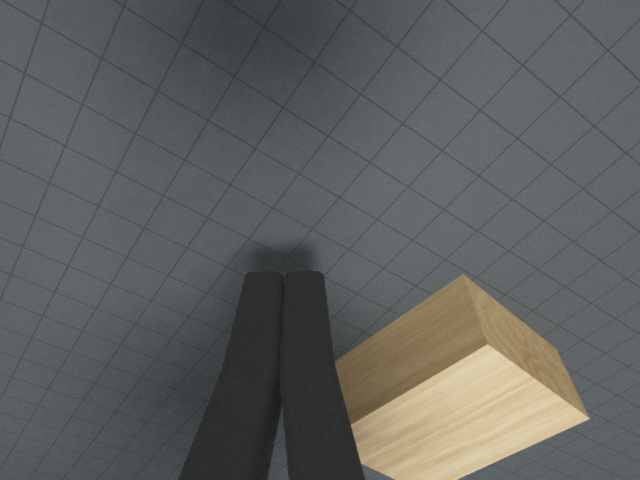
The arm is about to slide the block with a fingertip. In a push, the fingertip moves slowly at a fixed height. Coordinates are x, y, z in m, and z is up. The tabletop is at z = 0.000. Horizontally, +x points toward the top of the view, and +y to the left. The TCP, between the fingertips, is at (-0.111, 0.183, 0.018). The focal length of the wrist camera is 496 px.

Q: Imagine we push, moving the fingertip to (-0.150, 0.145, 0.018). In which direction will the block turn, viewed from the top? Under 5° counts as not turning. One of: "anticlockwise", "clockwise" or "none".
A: none

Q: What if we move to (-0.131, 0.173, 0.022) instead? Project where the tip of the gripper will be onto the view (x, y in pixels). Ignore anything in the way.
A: (326, 357)

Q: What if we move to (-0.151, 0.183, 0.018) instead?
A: (291, 388)

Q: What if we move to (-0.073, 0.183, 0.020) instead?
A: (277, 173)
